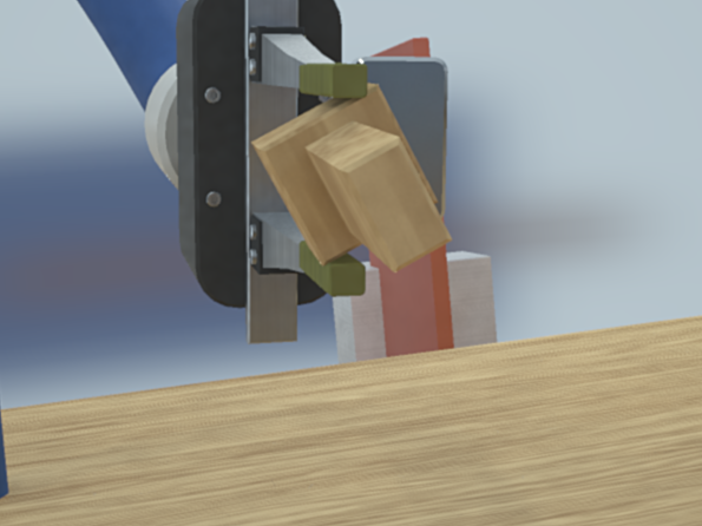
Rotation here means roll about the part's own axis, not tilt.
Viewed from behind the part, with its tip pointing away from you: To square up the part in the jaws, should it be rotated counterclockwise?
Yes
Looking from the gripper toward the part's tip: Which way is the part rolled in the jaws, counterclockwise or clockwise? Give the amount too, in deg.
28 degrees clockwise
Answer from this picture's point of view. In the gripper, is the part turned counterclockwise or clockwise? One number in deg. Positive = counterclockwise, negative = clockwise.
28
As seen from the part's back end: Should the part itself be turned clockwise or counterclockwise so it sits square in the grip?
Counterclockwise
